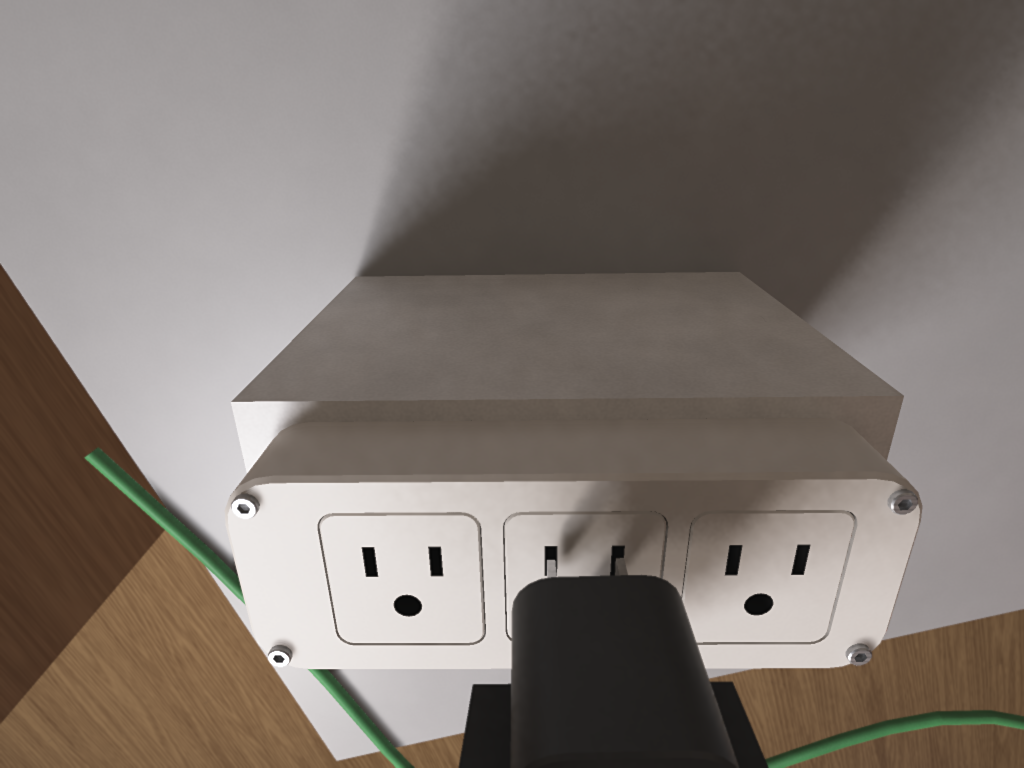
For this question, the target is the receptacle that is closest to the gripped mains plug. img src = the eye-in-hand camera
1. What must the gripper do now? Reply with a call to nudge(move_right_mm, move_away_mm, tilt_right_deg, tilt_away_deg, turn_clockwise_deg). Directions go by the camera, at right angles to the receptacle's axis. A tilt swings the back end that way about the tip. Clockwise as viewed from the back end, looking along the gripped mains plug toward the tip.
nudge(0.0, 0.0, -1, 0, 1)
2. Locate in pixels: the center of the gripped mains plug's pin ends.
(584,592)
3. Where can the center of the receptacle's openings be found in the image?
(583,582)
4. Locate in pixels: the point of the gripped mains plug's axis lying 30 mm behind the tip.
(605,738)
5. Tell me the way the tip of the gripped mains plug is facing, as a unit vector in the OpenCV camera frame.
[0.00, -0.41, 0.91]
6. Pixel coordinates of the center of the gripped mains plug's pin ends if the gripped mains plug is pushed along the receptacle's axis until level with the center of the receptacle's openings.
(583,581)
